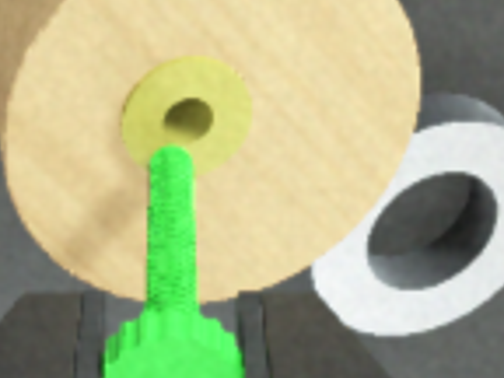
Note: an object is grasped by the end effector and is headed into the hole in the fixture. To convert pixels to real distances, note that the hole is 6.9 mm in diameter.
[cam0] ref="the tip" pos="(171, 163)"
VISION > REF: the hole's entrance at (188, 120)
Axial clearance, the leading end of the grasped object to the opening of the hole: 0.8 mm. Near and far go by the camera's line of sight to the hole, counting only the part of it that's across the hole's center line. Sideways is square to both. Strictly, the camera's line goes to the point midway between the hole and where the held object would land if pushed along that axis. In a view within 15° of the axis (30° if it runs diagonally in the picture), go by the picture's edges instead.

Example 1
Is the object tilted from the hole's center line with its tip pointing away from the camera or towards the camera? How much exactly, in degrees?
6.1 degrees away

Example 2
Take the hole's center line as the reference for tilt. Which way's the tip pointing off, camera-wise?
Away from the camera.

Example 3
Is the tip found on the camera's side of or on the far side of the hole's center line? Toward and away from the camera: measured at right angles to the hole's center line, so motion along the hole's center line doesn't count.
Far side

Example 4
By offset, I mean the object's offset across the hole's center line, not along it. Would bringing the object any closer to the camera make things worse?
No

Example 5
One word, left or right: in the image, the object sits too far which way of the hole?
left

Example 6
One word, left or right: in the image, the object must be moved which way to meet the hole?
right

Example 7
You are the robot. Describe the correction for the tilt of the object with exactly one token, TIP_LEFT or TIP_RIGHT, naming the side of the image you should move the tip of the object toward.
TIP_LEFT

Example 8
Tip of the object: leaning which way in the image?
Right
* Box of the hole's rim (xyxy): [162, 97, 213, 143]
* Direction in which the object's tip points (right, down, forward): [0.00, -0.35, 0.94]
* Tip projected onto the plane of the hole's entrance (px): (169, 160)
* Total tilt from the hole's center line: 14.0 degrees
